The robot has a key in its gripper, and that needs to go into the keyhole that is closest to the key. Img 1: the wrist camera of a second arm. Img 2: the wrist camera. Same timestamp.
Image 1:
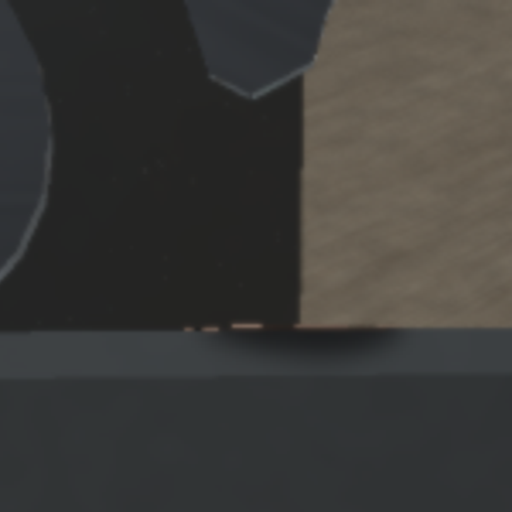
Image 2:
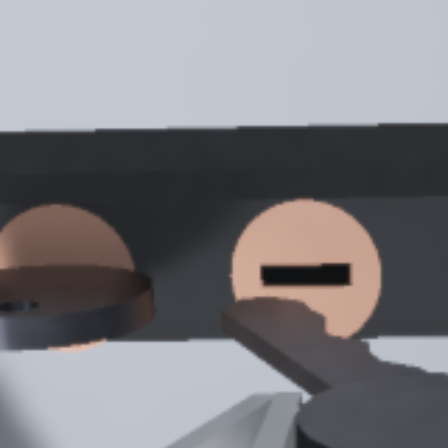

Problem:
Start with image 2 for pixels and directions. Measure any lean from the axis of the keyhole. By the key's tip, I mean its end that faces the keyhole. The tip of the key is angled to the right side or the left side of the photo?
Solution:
It is angled to the left side.
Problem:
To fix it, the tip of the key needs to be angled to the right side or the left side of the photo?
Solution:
It needs to be angled to the right side.
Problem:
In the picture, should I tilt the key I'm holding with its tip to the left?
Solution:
No
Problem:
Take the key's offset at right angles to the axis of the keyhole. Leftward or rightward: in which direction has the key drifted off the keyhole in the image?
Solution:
Leftward
